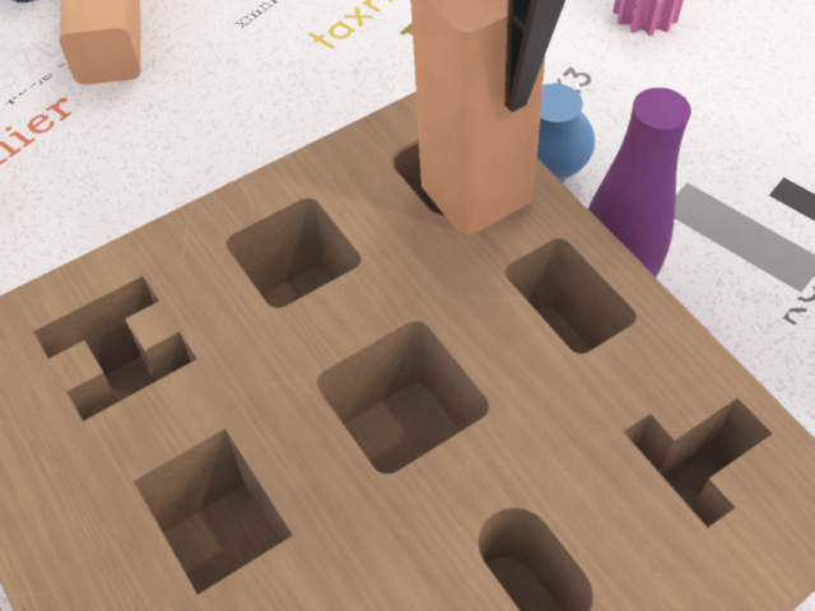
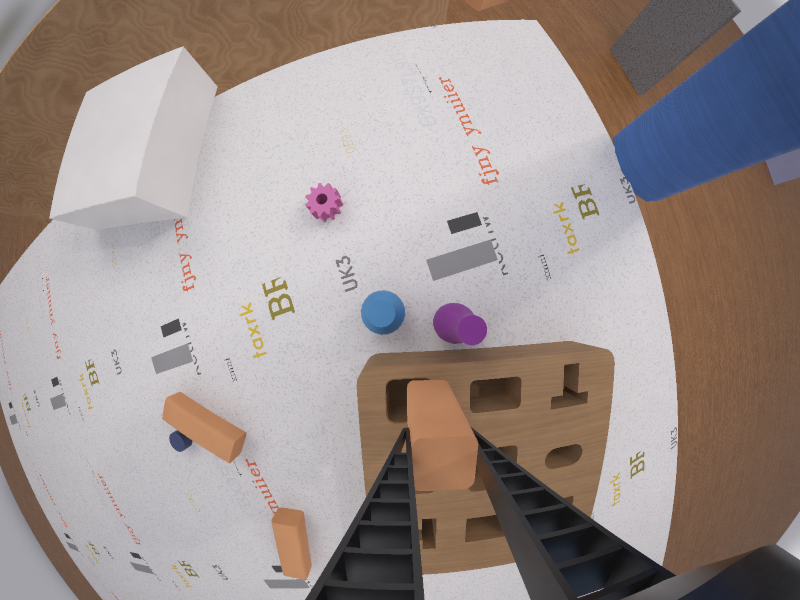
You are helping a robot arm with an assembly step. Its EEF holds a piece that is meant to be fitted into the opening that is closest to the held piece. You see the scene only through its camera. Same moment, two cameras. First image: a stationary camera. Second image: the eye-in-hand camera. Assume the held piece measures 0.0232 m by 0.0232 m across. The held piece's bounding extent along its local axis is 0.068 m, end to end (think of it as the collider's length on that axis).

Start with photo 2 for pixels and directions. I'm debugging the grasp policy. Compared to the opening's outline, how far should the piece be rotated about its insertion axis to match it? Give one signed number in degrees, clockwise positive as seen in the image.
-2°

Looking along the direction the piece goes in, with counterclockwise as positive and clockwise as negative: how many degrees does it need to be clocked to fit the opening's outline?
2°

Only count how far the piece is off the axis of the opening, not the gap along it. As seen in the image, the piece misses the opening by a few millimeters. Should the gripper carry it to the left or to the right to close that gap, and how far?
To the left, 10 mm

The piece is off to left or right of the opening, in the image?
Right

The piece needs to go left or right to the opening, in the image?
Left

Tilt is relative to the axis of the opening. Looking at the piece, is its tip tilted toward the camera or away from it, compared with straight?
toward

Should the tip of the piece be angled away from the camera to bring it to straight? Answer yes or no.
yes
